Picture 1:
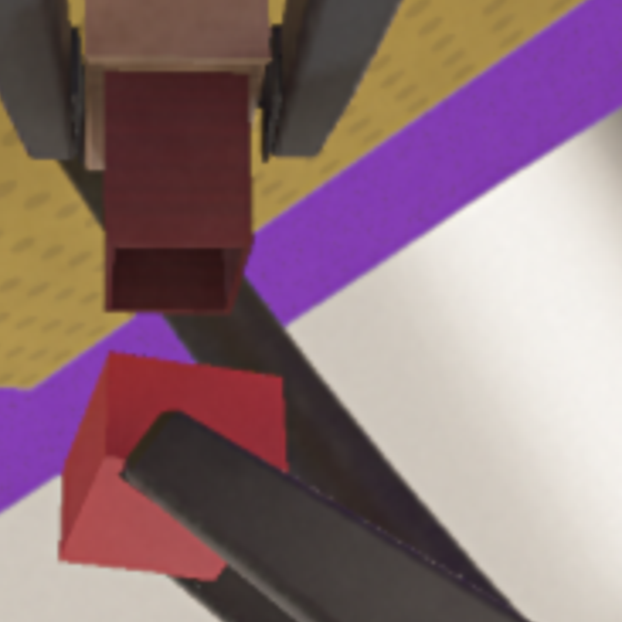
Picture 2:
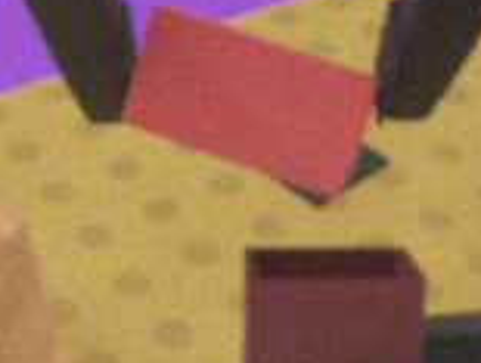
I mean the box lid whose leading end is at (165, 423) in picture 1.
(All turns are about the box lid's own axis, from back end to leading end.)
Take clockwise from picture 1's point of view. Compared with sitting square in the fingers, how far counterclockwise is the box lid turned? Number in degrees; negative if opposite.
-10
